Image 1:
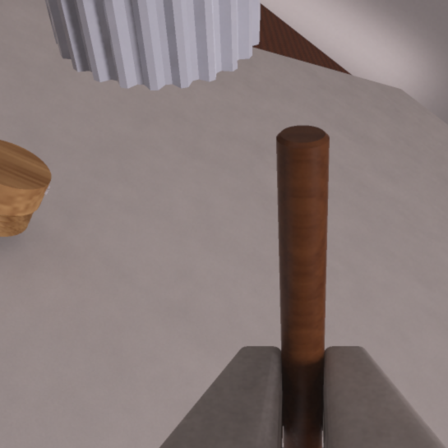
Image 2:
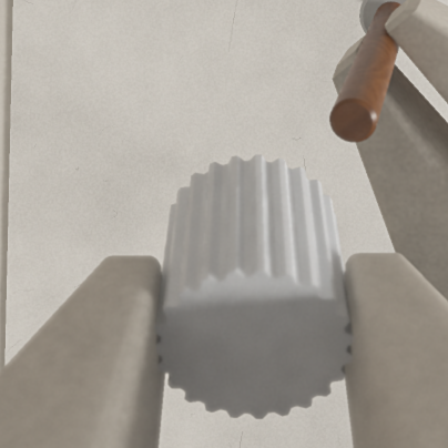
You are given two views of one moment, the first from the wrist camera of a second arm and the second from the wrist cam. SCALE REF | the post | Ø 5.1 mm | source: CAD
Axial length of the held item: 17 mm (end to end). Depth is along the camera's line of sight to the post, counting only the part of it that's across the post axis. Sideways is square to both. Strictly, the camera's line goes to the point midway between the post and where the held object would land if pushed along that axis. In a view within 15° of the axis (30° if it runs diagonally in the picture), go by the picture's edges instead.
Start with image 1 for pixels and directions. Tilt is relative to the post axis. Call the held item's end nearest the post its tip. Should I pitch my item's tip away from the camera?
No.
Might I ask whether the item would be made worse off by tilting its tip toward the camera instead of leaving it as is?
No
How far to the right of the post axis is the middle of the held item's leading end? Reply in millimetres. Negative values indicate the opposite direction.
-12
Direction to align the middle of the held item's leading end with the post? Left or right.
Right
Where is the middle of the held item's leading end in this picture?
[160, 31]
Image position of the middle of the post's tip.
[302, 133]
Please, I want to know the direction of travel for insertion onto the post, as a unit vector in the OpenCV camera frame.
[0.00, 0.84, 0.54]
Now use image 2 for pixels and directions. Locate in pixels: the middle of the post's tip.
[352, 121]
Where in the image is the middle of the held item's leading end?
[252, 225]
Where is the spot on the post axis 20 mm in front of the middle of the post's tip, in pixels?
[322, 202]
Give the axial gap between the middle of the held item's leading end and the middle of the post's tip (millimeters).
9
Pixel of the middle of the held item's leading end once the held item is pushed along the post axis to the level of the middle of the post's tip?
[271, 187]
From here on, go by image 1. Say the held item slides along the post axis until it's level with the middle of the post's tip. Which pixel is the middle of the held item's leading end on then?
[172, 134]
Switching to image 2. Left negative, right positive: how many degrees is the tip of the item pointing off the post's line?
-16.3°
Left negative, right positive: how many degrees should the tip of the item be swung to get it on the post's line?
16.3°
